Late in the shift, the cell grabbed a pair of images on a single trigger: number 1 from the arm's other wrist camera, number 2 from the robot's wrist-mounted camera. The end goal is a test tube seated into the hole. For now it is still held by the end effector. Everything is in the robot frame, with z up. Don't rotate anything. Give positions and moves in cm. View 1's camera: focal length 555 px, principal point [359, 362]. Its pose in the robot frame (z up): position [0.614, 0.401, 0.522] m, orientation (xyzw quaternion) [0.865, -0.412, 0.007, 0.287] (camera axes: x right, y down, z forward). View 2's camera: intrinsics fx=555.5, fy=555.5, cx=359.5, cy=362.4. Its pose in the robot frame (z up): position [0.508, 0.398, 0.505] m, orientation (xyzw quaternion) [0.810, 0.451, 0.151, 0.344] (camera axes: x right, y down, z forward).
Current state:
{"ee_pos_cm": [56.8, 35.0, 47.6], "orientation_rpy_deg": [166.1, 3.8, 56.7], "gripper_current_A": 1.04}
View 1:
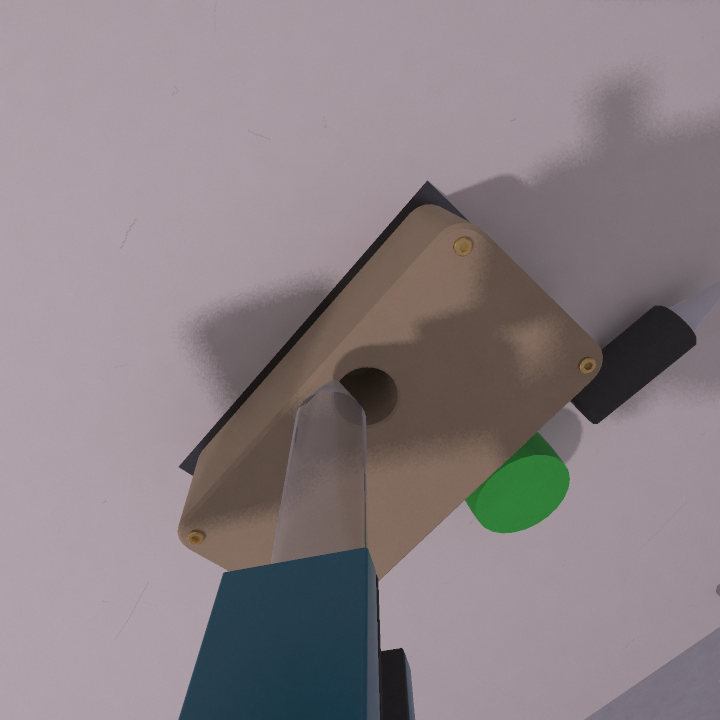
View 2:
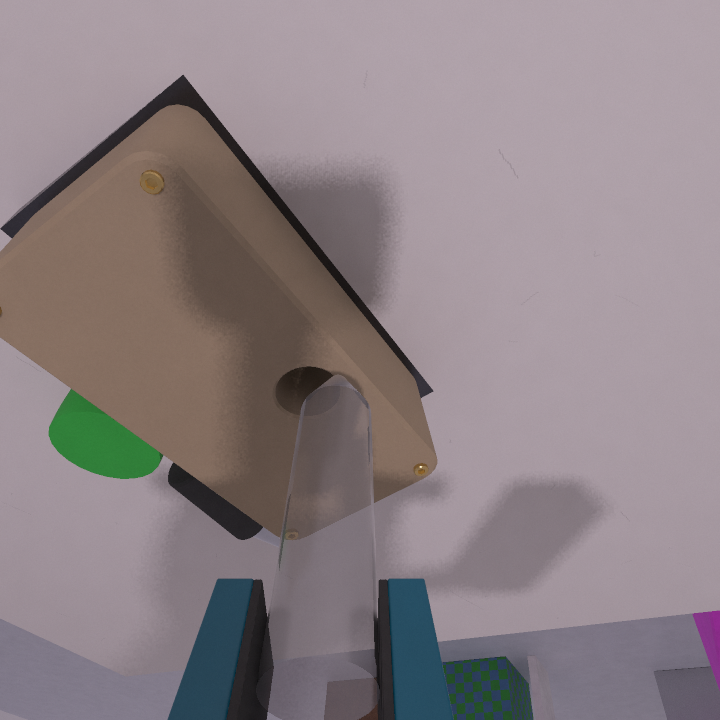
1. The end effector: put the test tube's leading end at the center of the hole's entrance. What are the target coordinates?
[56.9, 34.0, 47.4]
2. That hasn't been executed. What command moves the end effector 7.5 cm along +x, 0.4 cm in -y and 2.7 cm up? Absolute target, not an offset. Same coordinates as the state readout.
[64.3, 34.6, 50.3]
